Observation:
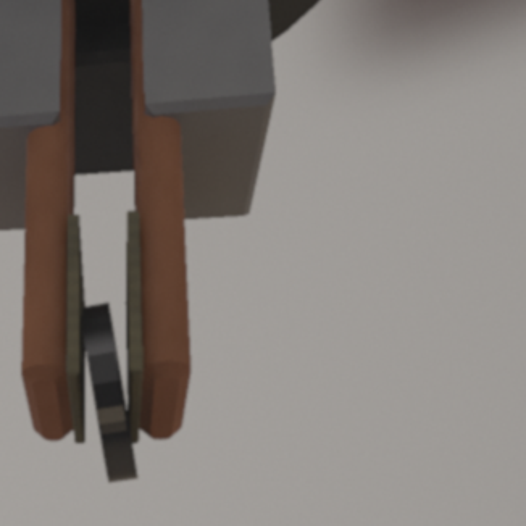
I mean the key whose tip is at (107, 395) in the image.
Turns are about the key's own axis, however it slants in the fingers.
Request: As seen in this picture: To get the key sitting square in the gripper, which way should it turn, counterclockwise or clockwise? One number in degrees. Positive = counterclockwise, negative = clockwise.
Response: -8
